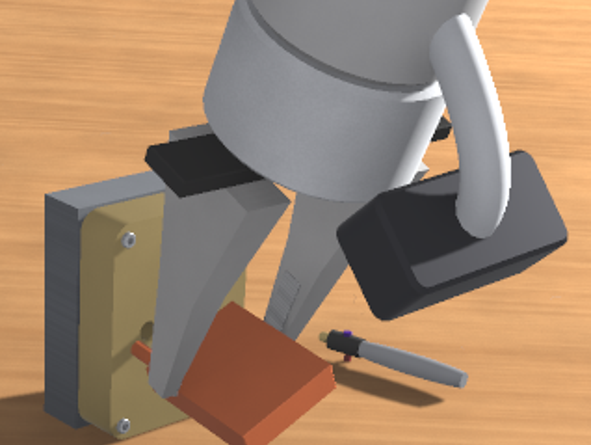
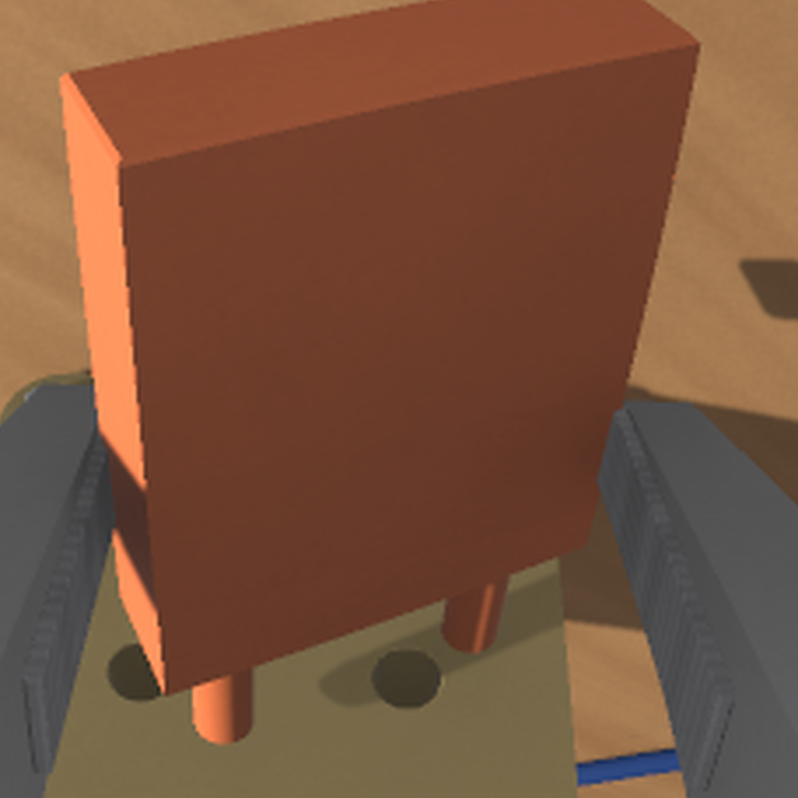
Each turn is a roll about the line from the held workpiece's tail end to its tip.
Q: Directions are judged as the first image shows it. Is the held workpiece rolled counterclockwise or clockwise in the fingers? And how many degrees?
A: 25.7 degrees counterclockwise

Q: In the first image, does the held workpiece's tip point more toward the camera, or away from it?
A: Away

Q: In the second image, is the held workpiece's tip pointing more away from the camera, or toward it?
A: Away
